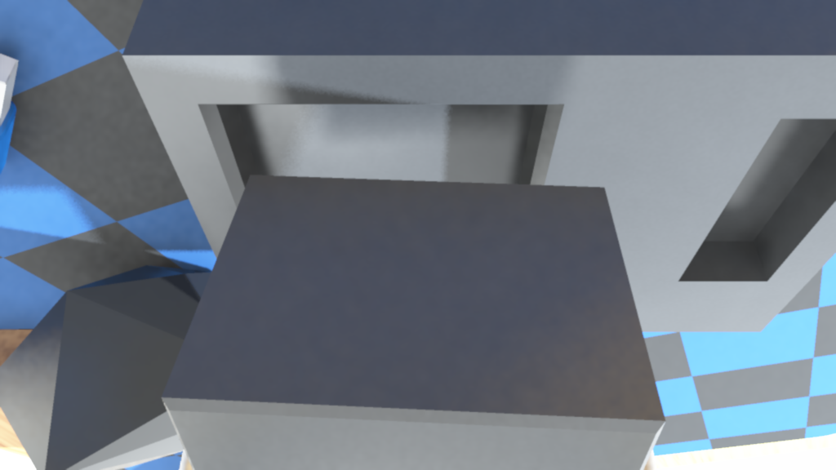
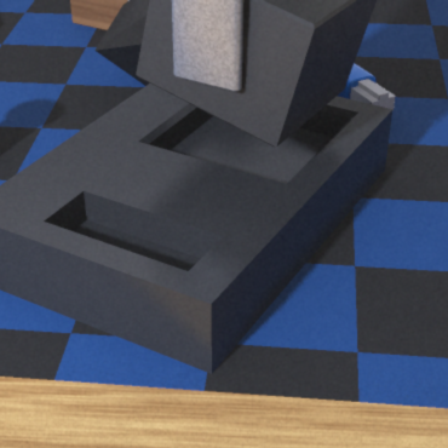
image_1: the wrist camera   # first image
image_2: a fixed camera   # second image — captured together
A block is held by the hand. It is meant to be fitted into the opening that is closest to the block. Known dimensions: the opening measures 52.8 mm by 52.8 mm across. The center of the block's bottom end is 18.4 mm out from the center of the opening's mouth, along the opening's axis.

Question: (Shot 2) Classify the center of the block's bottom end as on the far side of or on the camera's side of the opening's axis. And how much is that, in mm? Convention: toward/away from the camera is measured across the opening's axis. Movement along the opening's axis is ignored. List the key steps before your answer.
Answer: Shot 2: leading end at (243, 84), opening at (251, 126)
Shot 1: leading end at (424, 297), opening at (387, 213)
Let g be the gap along the axis, d the offset away from shot 2's camera, and s the offset to the right in shot 2
s ≈ -2.8 mm
In shot 2 it looks 13.5 mm out along the axis: 0.89 g + 0.46 d = 13.5
In shot 1 it looks 6.7 mm across the axis (right is positive): -0.85 d - 0.52 s = 6.7
Solving: g = 18.4 mm, d = -6.2 mm
Answer: Camera's side, 6.2 mm
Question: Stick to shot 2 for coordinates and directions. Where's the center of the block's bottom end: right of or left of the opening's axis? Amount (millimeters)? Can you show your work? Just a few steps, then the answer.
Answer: Leading end at (243, 84), opening at (251, 126)
Gap along the axis ≈ 18.4 mm
Pushed straight in, it lands at (242, 134)
Its miss has a component of 8.2 px left
Scale that way ≈ 2.9 px/mm
Offset = 8.2 / 2.9 = 2.8 mm
Answer: Left, 2.8 mm
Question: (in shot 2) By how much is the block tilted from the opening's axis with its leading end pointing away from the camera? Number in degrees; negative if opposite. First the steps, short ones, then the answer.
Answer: If it were straight, the block would be seen about 65° from end-on
It's seen about 62° from end-on
Its back end leans 65 - 62 = 3° towards the camera, so its leading end points away from the camera
Answer: 3
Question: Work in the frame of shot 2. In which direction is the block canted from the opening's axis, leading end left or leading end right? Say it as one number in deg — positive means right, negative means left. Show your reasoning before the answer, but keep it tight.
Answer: Leading end at (243, 84)
20 mm back along its center line: (258, 29)
If it were straight, that would be at (244, 26)
The difference has a component of 14.5 px right
At about 3.17 px/mm, that's 14.5 / 3.17 = 4.6 mm
Its back end leans asin(4.6 / 20) = 13° that way, so its leading end points left
Answer: -13
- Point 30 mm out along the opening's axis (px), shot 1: (383, 360)
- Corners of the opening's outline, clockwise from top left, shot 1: (213, 113), (549, 113), (510, 284), (274, 284)
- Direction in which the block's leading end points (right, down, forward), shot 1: [0.05, -0.67, 0.74]
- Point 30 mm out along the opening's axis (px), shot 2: (253, 43)
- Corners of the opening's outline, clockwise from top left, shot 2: (146, 140), (223, 82), (351, 113), (285, 179)
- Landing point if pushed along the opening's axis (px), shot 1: (423, 212)
